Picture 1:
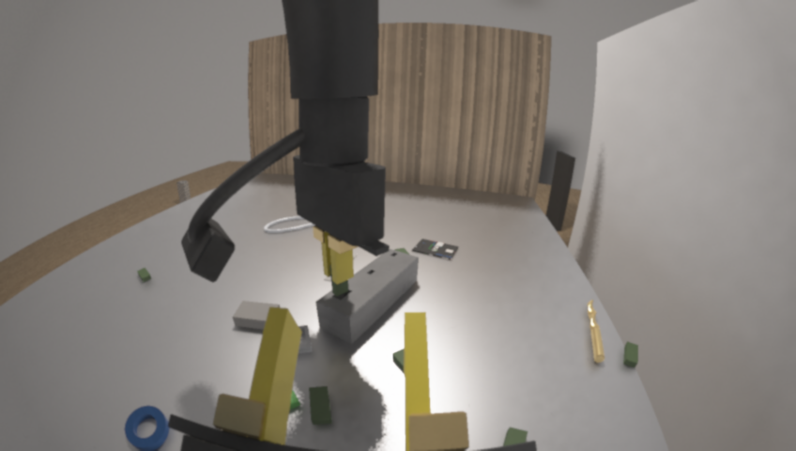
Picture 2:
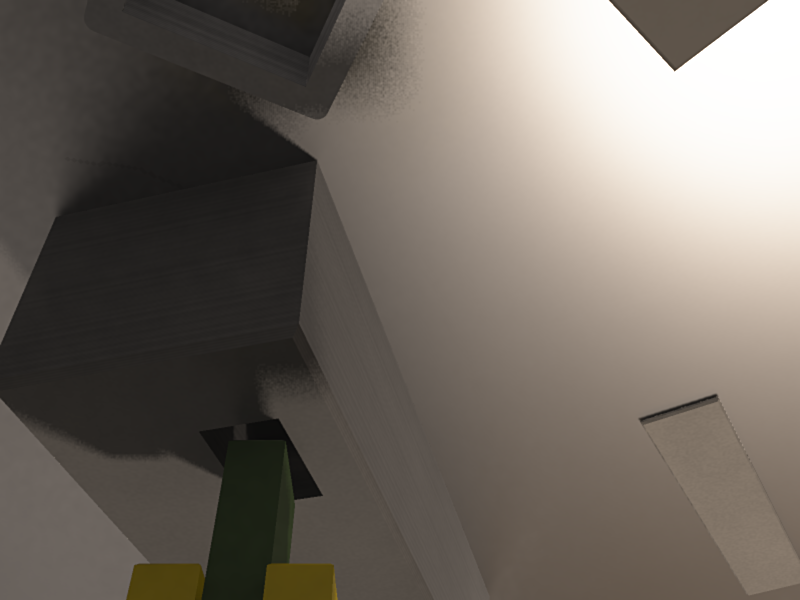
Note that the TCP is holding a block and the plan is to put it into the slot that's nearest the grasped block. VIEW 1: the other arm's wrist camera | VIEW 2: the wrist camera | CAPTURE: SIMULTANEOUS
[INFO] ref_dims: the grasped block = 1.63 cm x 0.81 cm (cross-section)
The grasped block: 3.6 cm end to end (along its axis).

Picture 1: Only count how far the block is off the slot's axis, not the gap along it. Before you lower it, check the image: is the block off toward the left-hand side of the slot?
Yes
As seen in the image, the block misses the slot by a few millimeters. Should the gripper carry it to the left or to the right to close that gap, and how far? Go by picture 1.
To the right, 1.6 mm
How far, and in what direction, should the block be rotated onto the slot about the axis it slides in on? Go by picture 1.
15 degrees counterclockwise
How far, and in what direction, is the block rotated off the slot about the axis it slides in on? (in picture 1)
15 degrees clockwise
